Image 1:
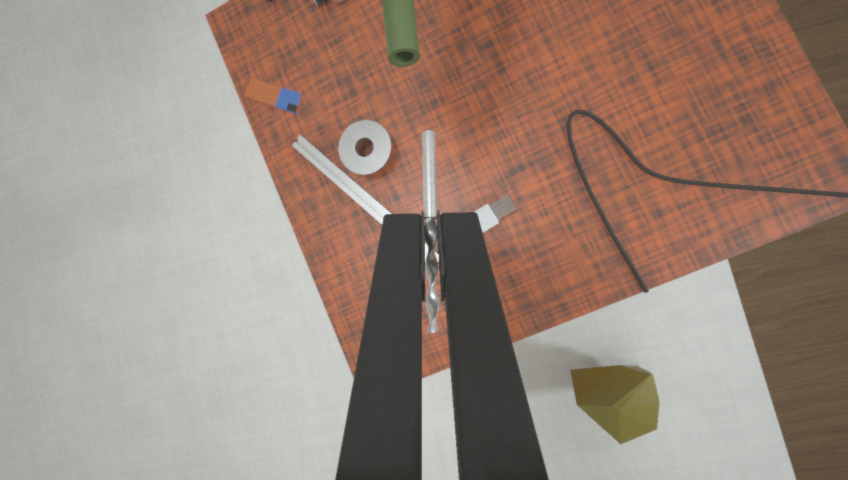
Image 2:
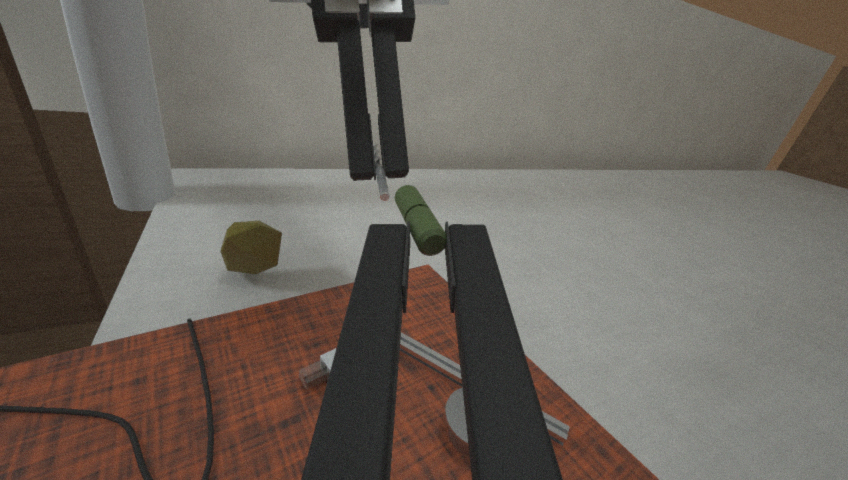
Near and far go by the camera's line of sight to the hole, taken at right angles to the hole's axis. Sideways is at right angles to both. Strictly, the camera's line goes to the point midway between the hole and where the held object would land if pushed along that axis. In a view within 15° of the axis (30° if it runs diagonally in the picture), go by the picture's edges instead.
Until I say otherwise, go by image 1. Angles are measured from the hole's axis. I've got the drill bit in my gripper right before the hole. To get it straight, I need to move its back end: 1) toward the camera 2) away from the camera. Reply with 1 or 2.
2
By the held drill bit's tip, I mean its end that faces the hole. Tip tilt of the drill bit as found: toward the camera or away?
As found, the tip is tilted 3° away from the camera.
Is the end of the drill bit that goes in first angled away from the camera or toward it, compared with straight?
away
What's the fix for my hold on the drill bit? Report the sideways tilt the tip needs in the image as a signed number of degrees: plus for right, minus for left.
-5°
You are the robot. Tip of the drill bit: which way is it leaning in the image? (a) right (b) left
a
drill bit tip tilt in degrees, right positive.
5
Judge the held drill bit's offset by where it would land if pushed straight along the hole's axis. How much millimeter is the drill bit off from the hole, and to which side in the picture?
5.2 mm to the right
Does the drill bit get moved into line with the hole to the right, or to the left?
left
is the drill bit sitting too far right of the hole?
yes
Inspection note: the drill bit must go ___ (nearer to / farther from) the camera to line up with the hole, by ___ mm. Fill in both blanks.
Nearer to, 8.9 mm
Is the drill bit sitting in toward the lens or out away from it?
out
